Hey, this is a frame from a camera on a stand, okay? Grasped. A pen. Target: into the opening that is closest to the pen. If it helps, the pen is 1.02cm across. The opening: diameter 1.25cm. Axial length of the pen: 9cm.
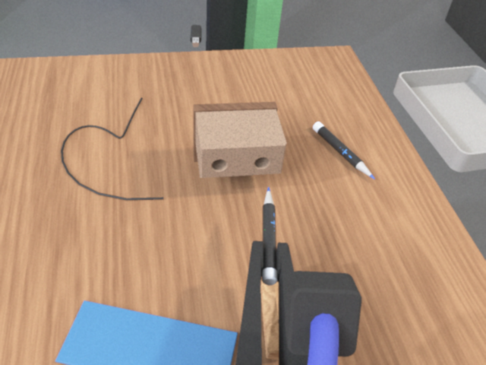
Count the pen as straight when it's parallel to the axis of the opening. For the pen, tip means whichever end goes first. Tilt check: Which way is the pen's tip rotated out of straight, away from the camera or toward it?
The tip is rotated 4° away from the camera.

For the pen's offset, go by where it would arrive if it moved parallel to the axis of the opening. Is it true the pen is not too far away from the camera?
Yes

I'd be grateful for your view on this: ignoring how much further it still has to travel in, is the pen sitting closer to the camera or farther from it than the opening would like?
closer

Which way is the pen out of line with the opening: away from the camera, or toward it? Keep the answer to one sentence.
It is out of line toward the camera.

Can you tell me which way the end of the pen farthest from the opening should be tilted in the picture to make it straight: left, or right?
Right
